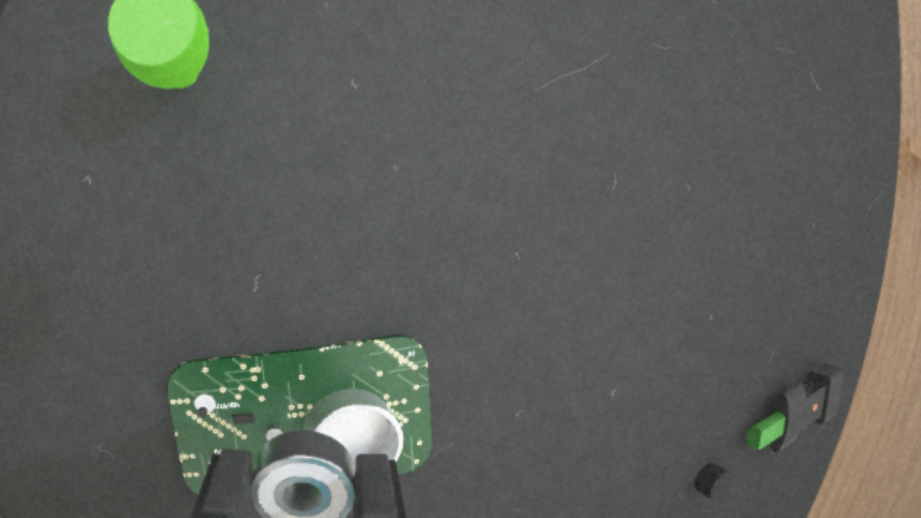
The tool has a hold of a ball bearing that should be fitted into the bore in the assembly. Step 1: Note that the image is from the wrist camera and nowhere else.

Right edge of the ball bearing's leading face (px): (352, 458)
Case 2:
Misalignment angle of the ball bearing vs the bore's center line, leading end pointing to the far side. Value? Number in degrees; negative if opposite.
-2
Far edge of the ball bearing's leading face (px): (318, 503)
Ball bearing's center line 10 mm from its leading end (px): (303, 488)
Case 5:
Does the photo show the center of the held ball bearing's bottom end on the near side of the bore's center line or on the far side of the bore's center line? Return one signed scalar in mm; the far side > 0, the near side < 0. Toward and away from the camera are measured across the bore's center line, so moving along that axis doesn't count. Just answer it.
-14.1
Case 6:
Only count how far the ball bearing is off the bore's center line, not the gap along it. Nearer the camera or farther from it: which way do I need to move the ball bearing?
Farther from it.
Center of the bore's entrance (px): (356, 446)
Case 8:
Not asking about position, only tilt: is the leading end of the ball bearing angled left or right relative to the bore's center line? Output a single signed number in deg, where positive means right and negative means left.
10
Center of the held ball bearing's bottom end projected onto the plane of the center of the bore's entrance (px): (294, 430)
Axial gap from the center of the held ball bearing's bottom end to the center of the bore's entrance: 26.6 mm
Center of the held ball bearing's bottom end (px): (304, 468)
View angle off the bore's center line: 31°
